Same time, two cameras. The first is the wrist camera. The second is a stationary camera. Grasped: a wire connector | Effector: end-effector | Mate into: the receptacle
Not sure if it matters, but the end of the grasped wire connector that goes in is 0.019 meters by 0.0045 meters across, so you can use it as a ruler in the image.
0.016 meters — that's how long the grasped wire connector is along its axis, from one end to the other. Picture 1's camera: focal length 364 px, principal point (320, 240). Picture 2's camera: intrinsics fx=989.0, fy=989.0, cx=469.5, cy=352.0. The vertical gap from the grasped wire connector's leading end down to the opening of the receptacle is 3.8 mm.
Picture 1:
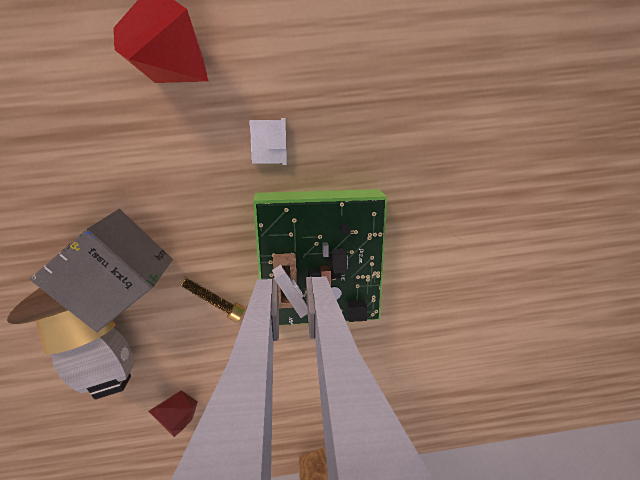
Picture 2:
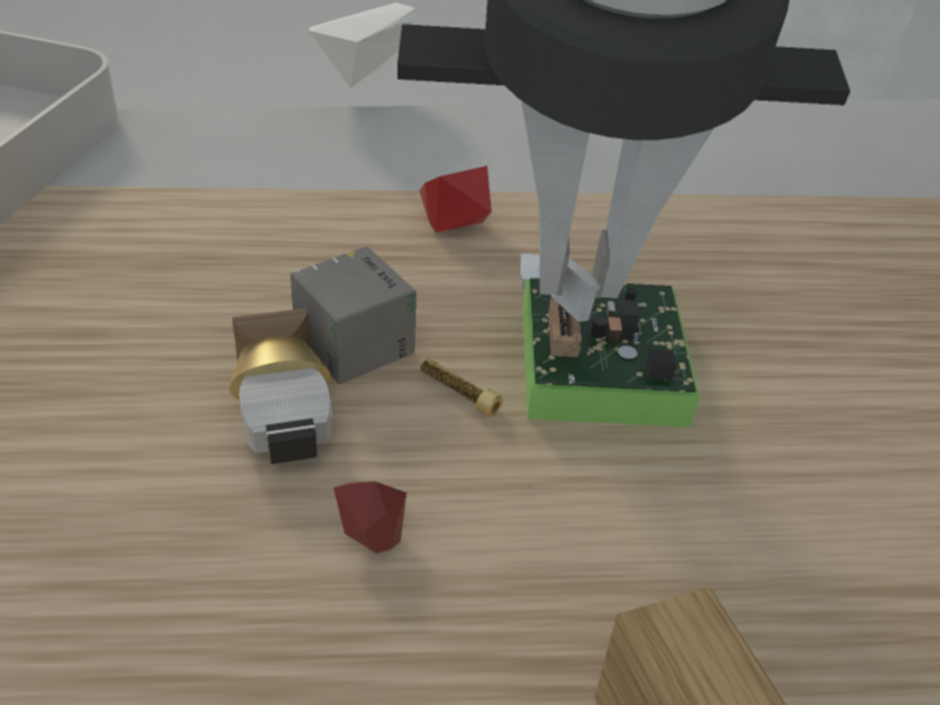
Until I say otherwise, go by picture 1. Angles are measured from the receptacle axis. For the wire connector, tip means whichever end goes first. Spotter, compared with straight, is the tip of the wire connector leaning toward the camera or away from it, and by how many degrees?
Away from the camera, 9°

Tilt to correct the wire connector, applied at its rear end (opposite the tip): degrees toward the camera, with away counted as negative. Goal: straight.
-9°

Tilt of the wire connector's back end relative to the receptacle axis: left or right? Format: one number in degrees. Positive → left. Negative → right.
-8

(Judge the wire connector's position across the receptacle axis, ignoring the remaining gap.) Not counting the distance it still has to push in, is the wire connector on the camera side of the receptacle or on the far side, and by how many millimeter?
On the camera side, 2 mm.

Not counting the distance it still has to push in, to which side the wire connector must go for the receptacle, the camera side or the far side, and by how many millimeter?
To the far side, 2 mm.

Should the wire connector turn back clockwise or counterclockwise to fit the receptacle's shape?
clockwise

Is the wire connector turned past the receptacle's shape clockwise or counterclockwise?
counterclockwise

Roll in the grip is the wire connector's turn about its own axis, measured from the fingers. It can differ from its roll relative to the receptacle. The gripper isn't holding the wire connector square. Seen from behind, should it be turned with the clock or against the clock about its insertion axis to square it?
It should be turned with the clock.

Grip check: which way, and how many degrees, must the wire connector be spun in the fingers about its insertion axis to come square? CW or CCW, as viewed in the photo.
CW 30°
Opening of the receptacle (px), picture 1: (285, 284)
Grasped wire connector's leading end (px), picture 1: (287, 283)
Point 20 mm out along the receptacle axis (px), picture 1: (285, 306)
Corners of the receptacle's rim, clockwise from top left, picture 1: (279, 265), (290, 265), (291, 302), (281, 303)
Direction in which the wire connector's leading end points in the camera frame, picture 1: [-0.23, -0.19, 0.96]
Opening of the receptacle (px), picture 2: (565, 319)
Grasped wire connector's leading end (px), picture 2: (568, 308)
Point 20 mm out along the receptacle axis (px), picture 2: (572, 277)
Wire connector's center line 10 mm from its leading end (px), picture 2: (575, 285)
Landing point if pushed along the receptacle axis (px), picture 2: (567, 316)
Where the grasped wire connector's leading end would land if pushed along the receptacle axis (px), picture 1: (287, 280)

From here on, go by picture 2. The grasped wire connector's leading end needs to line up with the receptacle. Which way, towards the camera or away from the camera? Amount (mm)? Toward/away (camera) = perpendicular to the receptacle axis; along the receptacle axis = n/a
2 mm towards

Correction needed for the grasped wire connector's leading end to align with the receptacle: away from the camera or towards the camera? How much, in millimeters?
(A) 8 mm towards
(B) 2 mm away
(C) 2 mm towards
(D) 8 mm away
C
